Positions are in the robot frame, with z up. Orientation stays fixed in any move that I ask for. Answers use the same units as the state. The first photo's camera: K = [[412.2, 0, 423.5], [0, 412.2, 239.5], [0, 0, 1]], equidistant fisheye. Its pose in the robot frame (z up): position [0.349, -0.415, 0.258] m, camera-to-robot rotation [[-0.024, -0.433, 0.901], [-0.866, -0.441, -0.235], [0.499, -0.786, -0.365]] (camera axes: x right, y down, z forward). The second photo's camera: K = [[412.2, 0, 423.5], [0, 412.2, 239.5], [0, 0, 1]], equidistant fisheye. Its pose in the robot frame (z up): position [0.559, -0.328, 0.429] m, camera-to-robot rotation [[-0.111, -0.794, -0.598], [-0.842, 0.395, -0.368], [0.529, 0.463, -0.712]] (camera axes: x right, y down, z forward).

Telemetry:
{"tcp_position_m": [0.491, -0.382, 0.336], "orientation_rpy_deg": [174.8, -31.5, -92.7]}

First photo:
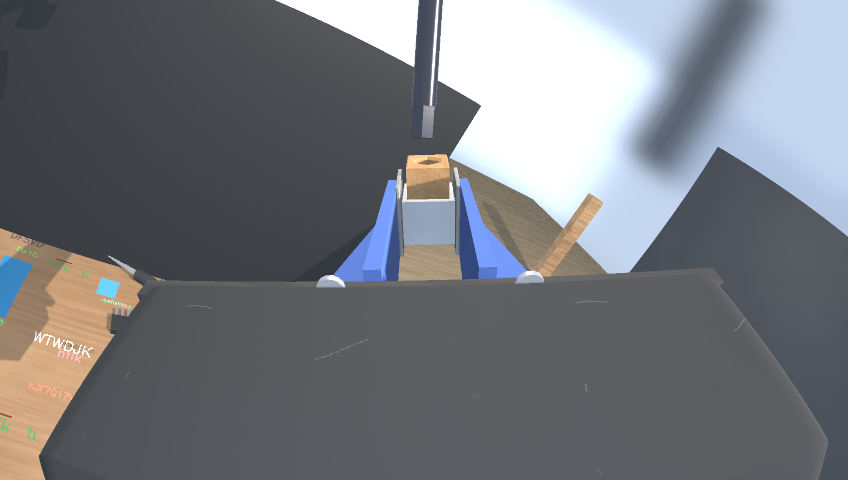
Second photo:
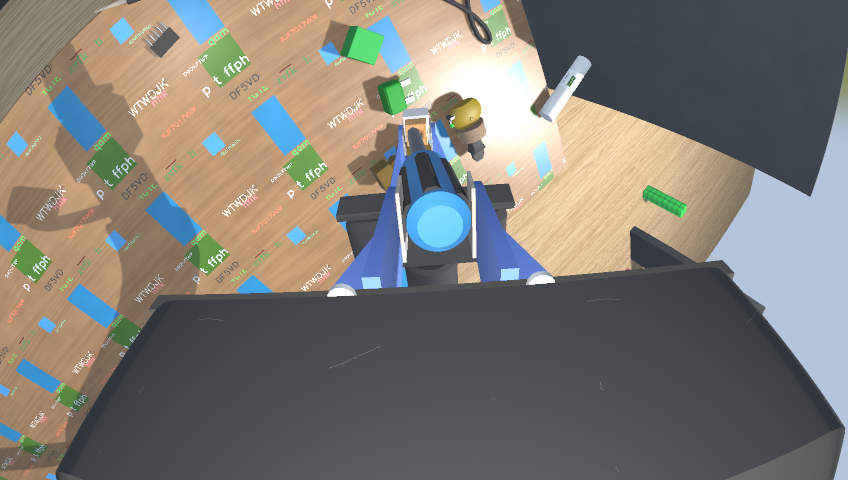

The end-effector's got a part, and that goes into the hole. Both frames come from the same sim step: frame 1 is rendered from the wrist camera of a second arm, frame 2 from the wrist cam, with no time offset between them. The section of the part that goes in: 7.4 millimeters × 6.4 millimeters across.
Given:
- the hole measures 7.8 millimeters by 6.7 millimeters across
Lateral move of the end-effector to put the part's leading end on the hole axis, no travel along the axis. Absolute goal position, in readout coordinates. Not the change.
[0.487, -0.383, 0.337]
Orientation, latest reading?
[174.8, -31.5, -92.7]
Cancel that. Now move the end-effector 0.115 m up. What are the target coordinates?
[0.491, -0.382, 0.451]
